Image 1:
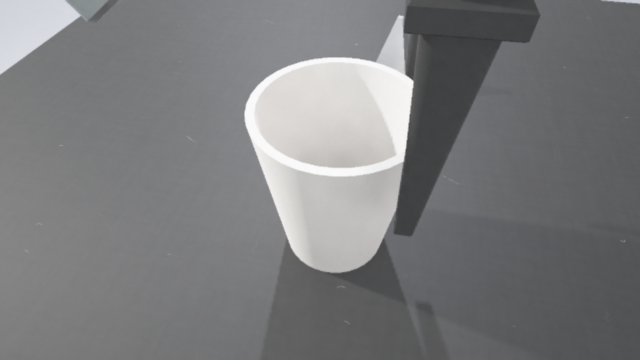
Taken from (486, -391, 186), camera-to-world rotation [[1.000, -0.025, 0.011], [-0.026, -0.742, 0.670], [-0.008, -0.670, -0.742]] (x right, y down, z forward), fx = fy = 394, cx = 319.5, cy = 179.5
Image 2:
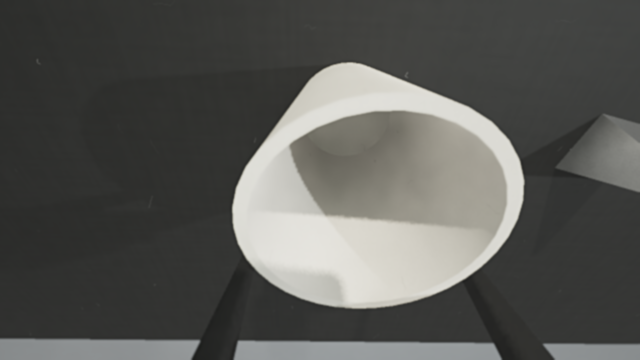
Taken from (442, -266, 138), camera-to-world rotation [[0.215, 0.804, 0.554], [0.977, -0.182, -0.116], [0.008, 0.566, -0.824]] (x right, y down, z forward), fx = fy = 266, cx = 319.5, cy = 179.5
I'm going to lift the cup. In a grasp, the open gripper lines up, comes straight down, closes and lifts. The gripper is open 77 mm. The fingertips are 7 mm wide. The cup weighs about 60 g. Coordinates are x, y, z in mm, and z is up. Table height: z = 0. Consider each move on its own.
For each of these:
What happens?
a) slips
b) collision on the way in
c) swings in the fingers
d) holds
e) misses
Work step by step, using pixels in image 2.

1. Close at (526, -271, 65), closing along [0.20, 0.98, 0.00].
Open fingertips: (257, 247) and (448, 245)
Their height above the table: 65 mm
Way in: clear.
The fingers overlap it by 22 mm from their tips.
They meet a corner or a slope.
That's too steep for friction to hold.
Answer: a

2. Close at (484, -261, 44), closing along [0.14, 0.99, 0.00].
Open fingertips: (255, 134) and (459, 119)
Their height above the table: 44 mm
Way in: clear.
The fingers overlap it by 43 mm from their tips.
Width at the pads: 71 mm
Once gripped, the pads press on it about 5° from head-on.
Weight: about 60 g
Center of mass: (354, 151), 12 mm horizontally from the middle of where it's gripped
The pads can hold that.
Answer: d
